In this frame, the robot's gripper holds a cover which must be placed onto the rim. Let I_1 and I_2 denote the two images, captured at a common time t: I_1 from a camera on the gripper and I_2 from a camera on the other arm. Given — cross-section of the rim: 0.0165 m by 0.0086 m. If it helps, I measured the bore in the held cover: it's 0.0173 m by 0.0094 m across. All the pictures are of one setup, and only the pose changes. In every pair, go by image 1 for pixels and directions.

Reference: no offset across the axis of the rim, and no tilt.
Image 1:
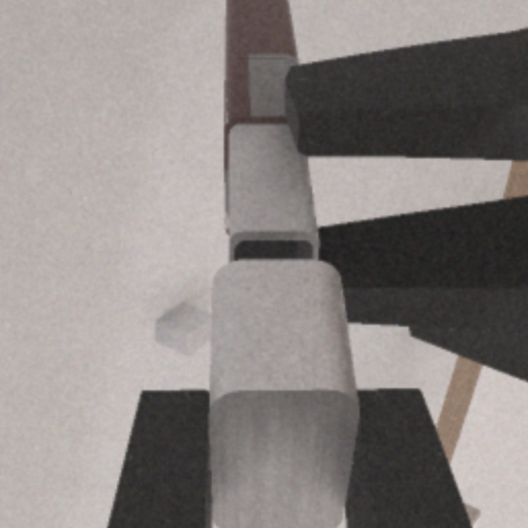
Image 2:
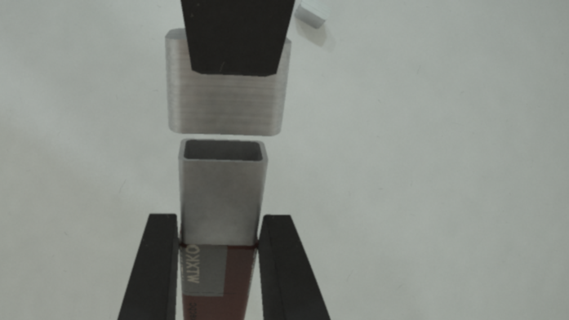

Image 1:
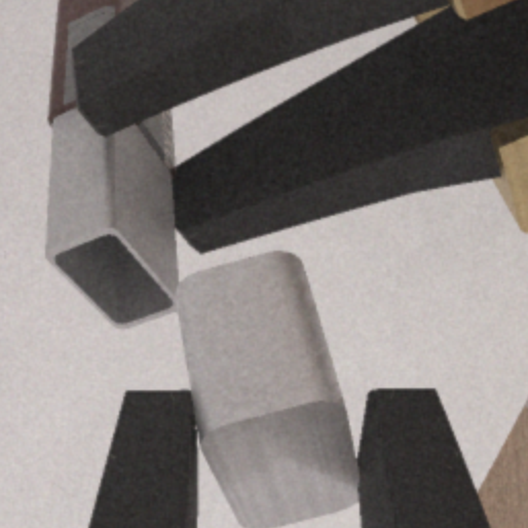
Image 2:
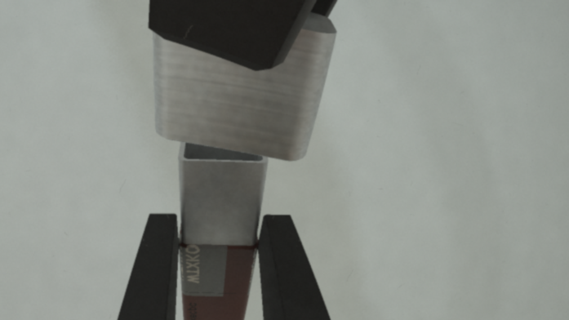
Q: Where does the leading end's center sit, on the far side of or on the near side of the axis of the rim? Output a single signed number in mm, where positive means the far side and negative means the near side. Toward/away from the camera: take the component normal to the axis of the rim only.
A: -7
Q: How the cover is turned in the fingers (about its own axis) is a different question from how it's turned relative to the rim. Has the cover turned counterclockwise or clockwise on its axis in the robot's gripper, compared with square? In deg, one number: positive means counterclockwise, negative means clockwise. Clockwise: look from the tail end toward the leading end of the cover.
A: 12
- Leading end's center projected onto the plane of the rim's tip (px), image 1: (241, 232)
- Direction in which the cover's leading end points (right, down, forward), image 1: [-0.16, -0.80, 0.58]

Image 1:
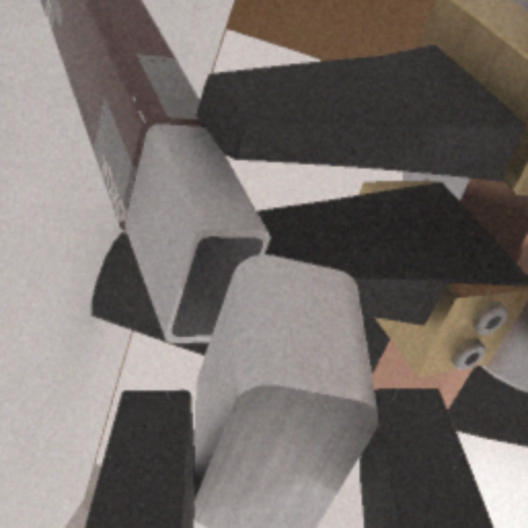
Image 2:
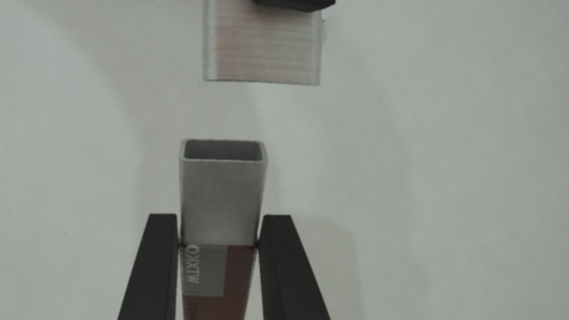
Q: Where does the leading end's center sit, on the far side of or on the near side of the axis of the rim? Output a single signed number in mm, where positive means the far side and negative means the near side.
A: -5
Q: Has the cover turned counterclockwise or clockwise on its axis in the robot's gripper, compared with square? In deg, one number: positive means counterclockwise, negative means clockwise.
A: -15
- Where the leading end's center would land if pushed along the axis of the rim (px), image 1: (229, 248)
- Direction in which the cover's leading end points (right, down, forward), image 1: [0.00, -0.72, 0.70]

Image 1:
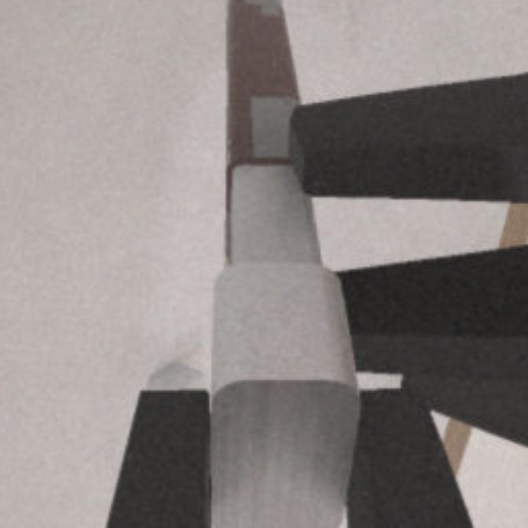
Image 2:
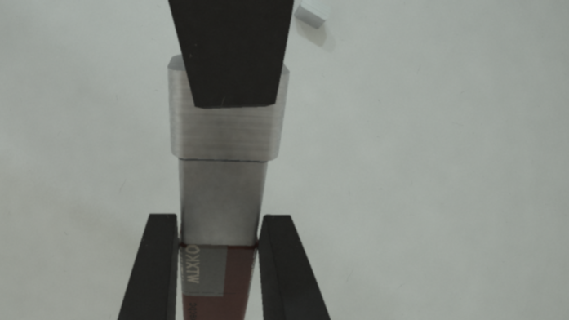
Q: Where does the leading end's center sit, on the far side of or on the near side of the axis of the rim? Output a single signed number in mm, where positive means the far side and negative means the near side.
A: 0
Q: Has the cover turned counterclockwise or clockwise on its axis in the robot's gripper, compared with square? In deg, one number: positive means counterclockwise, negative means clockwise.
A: -1
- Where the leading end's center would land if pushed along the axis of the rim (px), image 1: (273, 339)
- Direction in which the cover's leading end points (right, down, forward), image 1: [0.00, -0.66, 0.75]
